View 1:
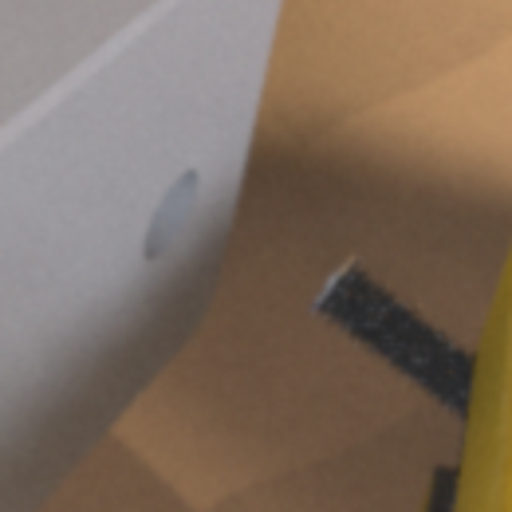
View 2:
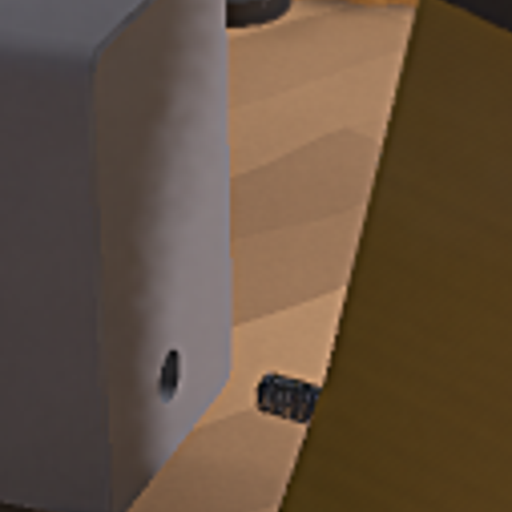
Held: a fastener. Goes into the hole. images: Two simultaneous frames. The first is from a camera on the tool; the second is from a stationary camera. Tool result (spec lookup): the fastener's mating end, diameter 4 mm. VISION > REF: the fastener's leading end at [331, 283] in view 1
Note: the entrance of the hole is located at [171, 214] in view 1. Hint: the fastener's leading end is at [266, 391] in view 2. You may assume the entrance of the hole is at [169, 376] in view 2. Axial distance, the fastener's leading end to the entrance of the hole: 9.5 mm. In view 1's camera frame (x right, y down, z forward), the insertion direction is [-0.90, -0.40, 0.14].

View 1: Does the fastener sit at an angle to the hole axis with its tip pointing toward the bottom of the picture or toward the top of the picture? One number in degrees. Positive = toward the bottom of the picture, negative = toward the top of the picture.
-11

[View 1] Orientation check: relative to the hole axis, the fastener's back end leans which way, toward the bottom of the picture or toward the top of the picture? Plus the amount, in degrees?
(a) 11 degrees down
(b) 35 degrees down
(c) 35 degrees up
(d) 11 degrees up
a

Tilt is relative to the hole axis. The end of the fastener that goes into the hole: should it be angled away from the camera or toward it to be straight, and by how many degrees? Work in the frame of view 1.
Away from the camera, 9°

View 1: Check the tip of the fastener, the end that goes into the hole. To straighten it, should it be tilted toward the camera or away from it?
Away from it

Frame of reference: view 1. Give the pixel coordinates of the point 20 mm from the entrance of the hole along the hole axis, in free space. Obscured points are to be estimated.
[506, 377]

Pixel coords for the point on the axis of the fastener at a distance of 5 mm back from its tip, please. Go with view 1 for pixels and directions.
[406, 341]

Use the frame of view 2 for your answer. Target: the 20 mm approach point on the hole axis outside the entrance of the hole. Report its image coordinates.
[370, 411]

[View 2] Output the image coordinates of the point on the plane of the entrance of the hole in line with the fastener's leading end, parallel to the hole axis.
[171, 375]

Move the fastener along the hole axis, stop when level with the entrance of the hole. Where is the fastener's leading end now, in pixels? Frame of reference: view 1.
[173, 207]

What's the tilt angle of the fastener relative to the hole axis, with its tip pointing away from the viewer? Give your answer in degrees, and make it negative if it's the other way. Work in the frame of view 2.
13

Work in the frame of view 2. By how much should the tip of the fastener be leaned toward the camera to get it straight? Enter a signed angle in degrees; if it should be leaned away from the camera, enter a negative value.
13°
